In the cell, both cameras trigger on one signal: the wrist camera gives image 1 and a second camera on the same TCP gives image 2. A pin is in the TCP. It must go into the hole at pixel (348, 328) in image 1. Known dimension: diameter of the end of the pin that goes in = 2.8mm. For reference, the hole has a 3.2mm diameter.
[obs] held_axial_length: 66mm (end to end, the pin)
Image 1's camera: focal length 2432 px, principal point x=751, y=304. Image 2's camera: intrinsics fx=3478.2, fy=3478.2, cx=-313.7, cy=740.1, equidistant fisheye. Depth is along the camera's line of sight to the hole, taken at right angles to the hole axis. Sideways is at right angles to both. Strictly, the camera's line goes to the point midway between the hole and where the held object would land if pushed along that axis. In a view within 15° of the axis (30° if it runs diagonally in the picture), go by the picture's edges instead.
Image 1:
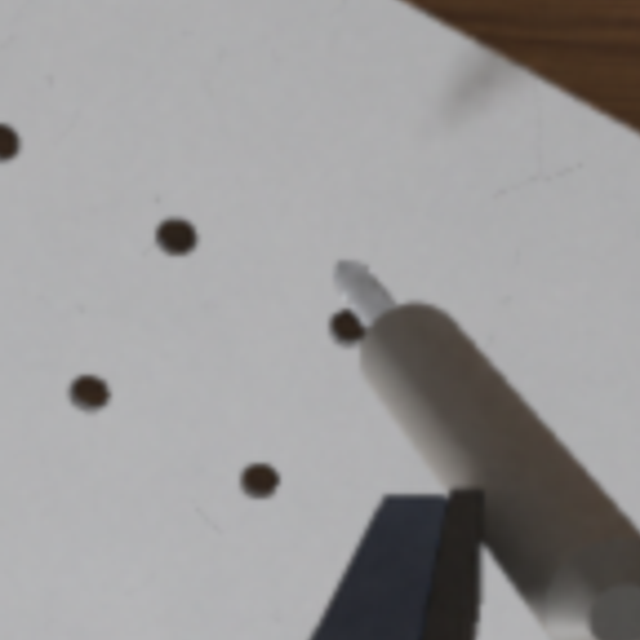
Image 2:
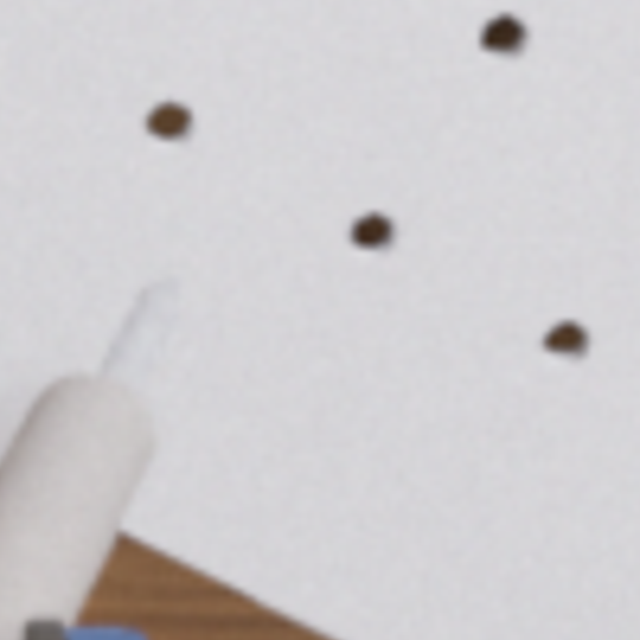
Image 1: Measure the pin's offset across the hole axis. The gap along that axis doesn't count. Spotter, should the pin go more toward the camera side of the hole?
No
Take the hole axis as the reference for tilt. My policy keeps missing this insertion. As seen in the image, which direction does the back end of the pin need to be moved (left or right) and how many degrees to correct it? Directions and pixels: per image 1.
Left, 18 degrees
